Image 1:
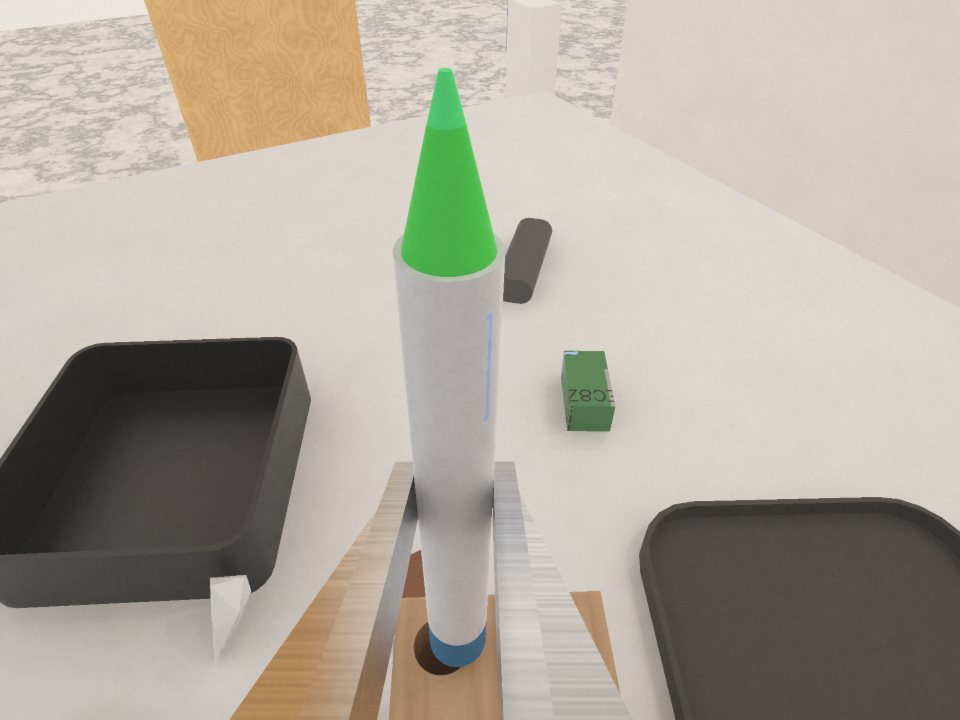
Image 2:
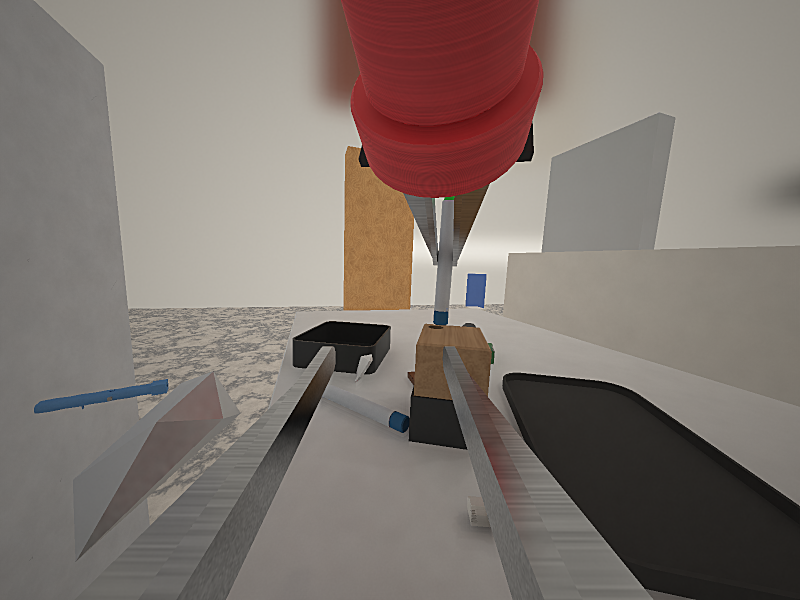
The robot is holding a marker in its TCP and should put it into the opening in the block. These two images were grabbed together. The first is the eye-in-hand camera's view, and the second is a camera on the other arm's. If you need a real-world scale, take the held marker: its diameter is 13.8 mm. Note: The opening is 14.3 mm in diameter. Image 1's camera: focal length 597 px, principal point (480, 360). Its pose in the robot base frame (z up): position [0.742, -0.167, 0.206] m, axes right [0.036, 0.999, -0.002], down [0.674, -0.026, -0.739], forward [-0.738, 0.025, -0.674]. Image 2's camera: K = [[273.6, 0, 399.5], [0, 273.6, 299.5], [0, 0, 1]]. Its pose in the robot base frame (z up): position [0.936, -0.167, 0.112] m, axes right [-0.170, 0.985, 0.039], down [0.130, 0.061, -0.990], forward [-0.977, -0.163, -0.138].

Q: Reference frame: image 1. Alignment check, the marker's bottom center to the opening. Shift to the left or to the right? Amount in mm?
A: left, 4.0 mm

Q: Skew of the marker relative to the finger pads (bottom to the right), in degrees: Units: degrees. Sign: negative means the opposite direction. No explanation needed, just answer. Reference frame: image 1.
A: -1

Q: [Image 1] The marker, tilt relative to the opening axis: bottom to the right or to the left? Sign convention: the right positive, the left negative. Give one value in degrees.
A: -1

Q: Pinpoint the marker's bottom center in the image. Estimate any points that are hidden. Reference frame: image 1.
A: (457, 639)

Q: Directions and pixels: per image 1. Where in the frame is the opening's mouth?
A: (442, 645)

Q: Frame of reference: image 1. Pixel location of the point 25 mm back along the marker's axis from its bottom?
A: (456, 591)

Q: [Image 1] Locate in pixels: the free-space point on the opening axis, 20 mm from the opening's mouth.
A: (438, 608)

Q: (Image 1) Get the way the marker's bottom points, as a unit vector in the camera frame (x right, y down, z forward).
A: [-0.02, 0.74, 0.67]

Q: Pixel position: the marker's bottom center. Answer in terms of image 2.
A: (440, 324)

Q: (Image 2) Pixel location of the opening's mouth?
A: (435, 327)

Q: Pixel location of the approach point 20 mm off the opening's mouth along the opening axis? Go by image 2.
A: (437, 306)

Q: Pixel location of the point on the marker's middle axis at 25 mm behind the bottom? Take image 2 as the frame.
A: (442, 298)

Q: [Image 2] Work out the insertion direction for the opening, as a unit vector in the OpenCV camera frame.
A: [-0.04, 0.99, 0.14]

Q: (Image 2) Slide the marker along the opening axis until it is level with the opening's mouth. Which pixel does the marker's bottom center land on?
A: (440, 327)

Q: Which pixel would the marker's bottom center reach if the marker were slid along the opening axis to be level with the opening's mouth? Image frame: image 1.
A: (458, 645)
